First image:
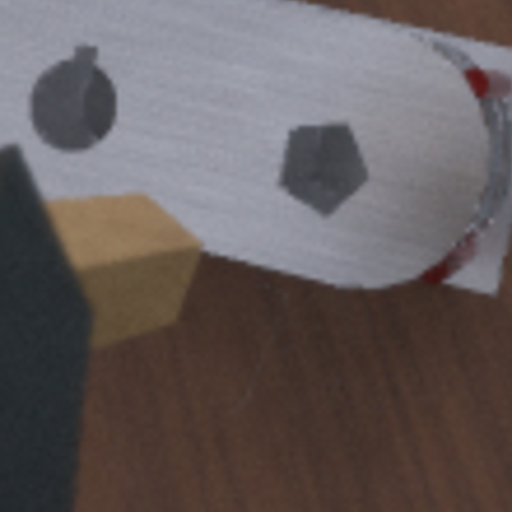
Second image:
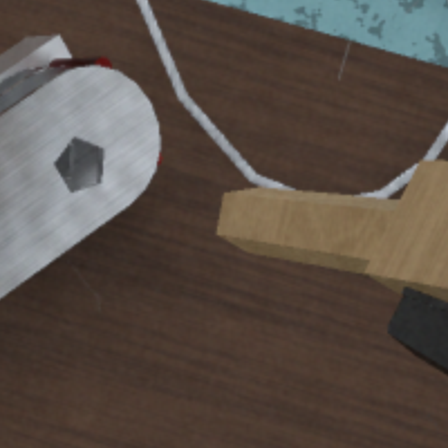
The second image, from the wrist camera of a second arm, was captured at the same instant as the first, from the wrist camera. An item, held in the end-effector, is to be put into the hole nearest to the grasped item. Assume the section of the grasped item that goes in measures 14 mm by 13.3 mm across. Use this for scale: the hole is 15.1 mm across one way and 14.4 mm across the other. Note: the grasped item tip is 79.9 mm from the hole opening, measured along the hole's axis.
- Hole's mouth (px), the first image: [322, 166]
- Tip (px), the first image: [140, 262]
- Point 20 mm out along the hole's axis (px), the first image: [291, 171]
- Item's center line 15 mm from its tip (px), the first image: [91, 272]
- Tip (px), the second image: [244, 218]
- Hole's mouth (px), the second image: [81, 165]
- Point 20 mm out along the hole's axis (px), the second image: [112, 170]
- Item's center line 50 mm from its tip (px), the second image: [385, 237]
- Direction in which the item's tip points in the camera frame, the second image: [-0.36, -0.16, 0.92]
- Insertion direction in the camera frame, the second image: [-0.37, -0.19, 0.91]
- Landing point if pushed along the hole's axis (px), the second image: [94, 187]
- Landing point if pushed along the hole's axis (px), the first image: [311, 212]

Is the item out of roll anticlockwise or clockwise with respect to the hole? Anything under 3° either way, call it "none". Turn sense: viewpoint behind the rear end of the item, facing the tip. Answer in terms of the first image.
Anticlockwise

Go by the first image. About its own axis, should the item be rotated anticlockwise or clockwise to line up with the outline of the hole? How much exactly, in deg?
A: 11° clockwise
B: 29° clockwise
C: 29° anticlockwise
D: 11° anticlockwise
B

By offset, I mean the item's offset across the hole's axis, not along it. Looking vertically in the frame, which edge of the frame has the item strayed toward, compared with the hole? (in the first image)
The bottom edge

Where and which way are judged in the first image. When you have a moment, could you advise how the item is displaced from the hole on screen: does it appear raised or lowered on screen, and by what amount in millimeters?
Lowered, 7.0 mm

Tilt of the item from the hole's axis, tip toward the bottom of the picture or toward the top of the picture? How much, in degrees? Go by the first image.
Down, 2°
